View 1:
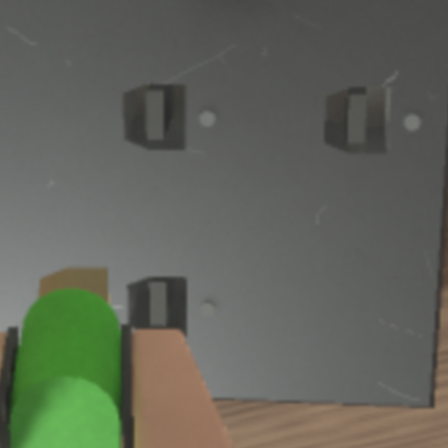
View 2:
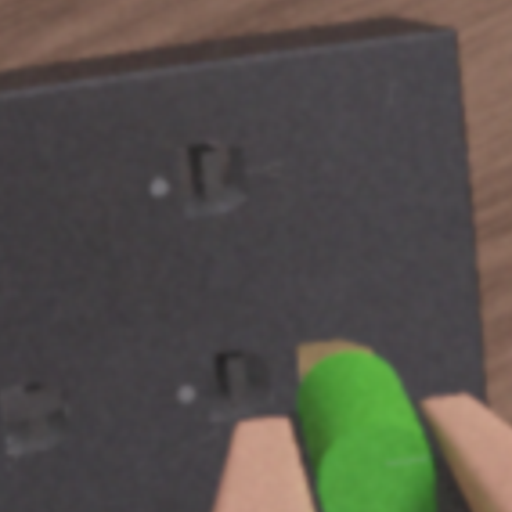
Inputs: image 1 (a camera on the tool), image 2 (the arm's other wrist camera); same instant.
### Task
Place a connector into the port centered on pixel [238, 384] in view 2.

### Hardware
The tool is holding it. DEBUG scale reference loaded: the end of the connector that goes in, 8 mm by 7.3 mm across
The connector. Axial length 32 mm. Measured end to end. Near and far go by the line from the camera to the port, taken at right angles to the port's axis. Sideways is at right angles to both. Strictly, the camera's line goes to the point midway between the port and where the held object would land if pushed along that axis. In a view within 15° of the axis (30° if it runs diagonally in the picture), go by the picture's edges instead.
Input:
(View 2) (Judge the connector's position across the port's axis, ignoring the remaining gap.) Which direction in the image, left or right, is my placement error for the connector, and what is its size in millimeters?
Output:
Right, 3 mm
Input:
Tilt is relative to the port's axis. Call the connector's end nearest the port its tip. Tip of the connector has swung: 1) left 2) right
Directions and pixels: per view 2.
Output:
2
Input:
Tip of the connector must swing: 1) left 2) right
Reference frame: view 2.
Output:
1
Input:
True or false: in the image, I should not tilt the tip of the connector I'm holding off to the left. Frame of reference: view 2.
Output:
False
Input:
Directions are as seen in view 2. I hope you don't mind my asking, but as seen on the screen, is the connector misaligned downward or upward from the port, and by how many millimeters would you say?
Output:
Upward, 11 mm
